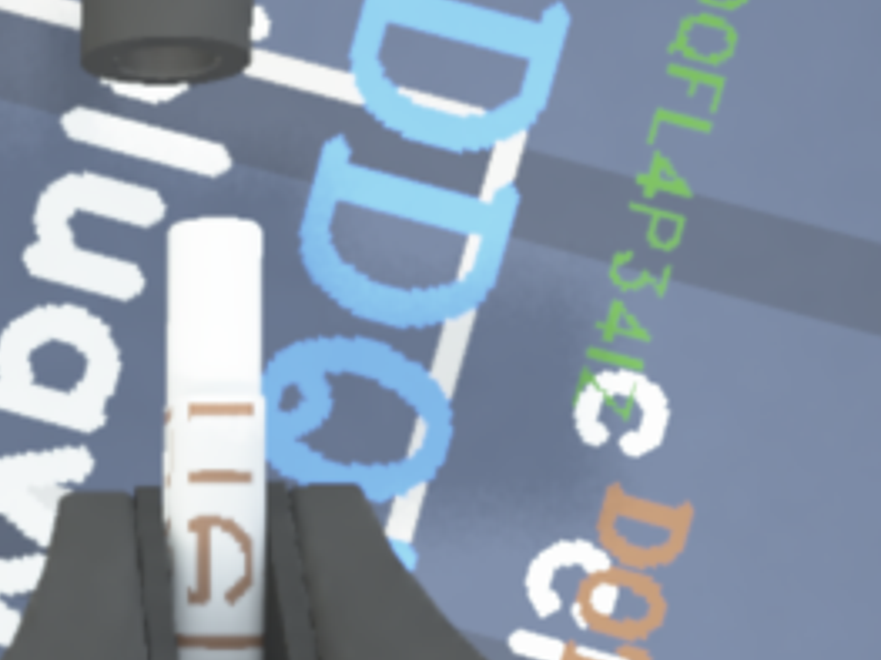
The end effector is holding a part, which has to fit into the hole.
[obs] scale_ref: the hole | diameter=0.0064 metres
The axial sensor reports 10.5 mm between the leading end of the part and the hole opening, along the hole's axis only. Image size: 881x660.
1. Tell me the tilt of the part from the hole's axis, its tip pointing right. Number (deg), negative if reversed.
0
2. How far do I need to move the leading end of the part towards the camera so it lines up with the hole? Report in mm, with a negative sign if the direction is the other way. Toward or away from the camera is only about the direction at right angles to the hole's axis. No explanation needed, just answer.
0
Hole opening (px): (166, 62)
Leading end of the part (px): (214, 228)
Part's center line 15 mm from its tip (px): (213, 464)
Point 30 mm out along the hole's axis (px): (162, 535)
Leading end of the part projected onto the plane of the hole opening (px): (216, 61)
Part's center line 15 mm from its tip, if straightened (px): (212, 465)
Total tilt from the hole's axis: 0°
